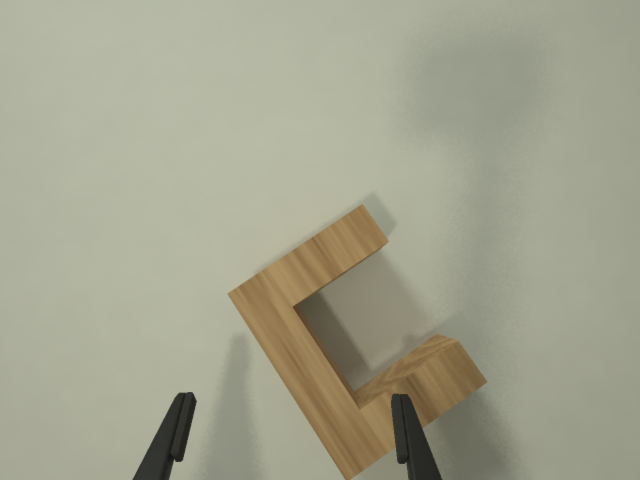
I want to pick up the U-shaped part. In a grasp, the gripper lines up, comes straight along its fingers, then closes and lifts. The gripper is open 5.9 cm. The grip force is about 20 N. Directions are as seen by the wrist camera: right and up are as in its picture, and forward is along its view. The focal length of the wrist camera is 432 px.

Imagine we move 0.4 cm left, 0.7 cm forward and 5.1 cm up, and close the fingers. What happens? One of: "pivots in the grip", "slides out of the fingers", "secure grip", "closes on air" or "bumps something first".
closes on air
